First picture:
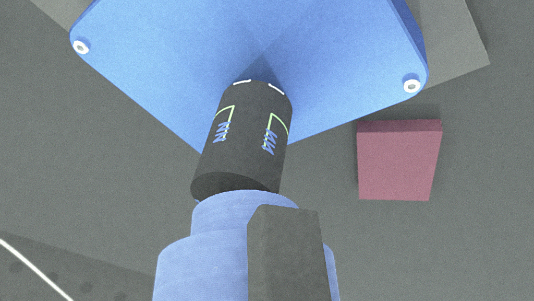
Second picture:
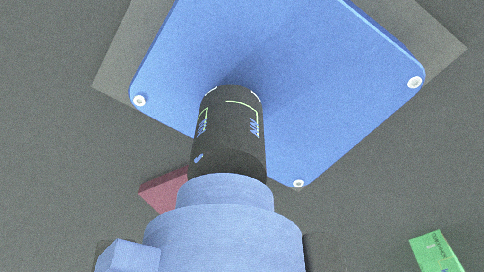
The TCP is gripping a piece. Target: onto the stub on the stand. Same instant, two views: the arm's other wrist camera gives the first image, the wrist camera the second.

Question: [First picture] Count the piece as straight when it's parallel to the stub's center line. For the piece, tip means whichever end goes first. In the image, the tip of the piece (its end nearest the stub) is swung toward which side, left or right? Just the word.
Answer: left
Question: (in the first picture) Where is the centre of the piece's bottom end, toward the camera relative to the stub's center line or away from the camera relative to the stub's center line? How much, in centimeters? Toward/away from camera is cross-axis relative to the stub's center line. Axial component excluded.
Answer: Away, 0.10 cm
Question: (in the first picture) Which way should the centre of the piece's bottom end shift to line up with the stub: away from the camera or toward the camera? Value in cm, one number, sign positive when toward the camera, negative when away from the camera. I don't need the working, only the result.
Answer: 0.10
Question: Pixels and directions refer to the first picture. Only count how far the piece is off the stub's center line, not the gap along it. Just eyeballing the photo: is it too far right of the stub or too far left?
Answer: It's too far right.
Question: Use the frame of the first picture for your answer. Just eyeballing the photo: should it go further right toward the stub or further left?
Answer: It should go further left.
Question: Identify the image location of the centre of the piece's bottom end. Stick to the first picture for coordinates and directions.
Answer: (246, 216)
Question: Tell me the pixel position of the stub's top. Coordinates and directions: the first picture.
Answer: (233, 198)
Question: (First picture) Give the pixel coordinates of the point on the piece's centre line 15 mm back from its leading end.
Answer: (246, 274)
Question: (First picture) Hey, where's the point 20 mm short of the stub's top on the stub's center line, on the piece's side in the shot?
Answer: (214, 272)
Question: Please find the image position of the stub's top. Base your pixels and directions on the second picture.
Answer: (227, 178)
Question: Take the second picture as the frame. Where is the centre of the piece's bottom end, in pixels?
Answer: (225, 198)
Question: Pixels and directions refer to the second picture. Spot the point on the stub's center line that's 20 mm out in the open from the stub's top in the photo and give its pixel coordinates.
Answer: (223, 237)
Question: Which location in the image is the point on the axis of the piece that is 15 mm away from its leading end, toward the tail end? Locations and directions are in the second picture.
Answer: (223, 249)
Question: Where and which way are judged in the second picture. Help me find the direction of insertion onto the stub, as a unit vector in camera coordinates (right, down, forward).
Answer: [0.01, -0.63, 0.78]
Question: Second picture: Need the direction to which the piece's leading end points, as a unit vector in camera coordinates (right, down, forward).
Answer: [0.01, -0.77, 0.63]
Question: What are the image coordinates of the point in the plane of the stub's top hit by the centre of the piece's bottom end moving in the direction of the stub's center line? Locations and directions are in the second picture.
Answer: (225, 189)
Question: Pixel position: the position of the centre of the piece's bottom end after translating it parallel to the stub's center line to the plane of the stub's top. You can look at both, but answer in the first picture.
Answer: (249, 204)
